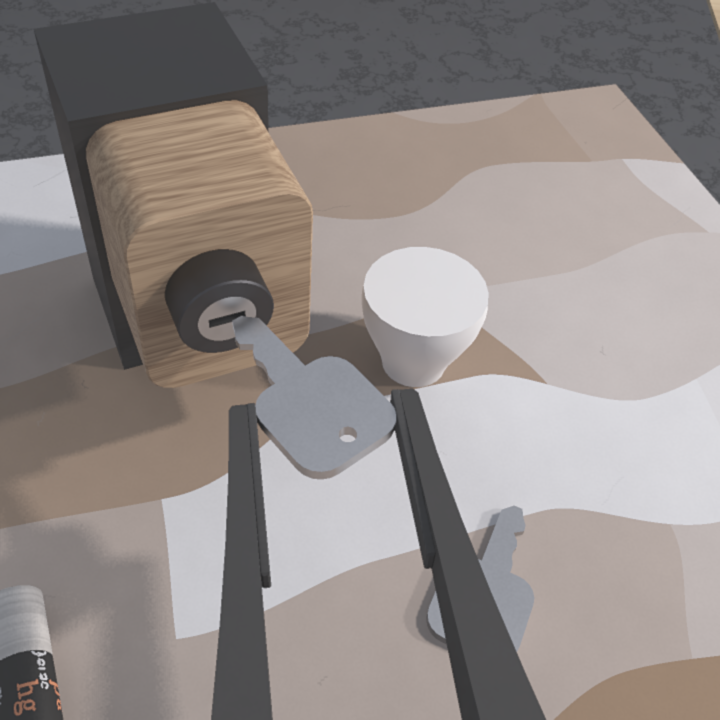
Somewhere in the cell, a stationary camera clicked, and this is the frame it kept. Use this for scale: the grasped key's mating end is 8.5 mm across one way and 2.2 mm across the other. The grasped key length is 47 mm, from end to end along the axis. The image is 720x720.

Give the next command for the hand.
Swing the grasped key's tail end 15° left and 4° to the near side, pivoting on its tip. Shift the grasped key 1.9 mm left and 0.9 mm to the far side. Then push it straight in.
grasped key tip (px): (237, 321)
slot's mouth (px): (227, 319)
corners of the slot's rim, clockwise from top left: (208, 319), (245, 310), (245, 318), (209, 328)
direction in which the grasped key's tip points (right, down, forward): [-0.63, -0.62, 0.46]
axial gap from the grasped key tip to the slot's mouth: 2.7 mm
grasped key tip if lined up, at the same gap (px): (230, 326)
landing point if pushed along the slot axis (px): (233, 313)
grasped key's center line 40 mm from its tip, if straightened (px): (297, 451)
